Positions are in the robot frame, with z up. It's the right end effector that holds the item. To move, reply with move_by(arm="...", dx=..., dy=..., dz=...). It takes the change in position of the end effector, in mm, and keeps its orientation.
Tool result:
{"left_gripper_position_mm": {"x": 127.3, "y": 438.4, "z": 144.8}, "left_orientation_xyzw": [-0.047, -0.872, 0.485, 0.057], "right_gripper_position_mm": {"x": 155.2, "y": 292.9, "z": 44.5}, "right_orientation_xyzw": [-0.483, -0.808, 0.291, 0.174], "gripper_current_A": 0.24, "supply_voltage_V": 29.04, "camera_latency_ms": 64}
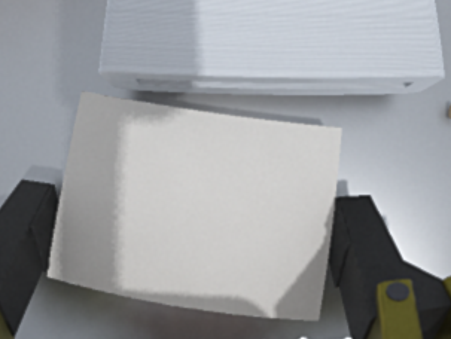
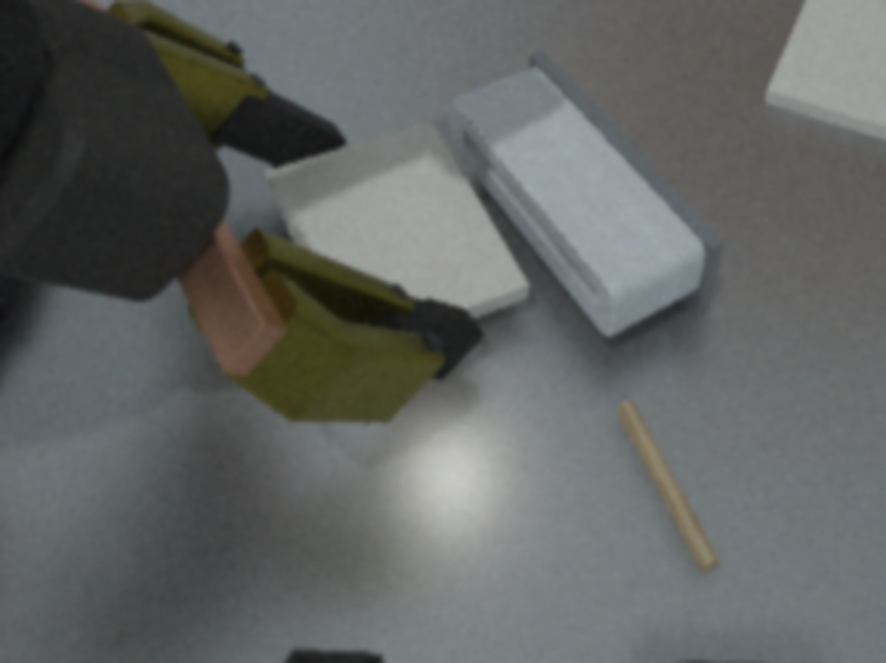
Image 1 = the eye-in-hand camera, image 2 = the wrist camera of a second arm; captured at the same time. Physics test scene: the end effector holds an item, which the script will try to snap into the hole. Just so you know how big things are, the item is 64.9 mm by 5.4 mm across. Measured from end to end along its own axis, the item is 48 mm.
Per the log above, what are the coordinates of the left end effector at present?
{"x": 127.3, "y": 438.4, "z": 144.8}
